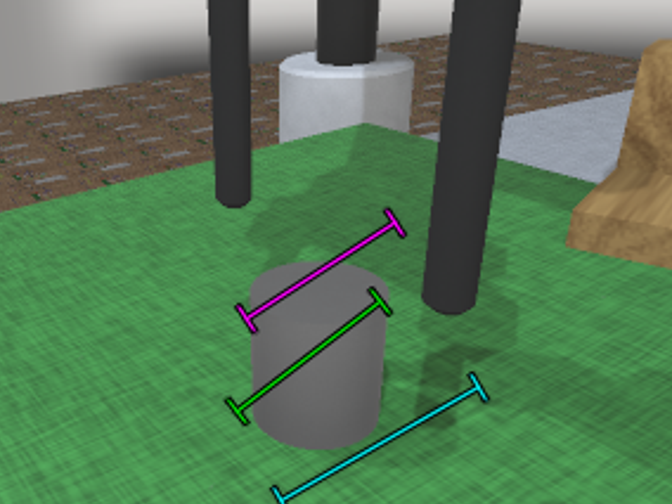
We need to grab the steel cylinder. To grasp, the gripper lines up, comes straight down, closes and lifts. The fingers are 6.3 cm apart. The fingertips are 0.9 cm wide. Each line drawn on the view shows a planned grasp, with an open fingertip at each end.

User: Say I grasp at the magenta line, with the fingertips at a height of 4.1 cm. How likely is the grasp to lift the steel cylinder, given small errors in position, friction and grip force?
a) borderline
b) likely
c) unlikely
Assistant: c
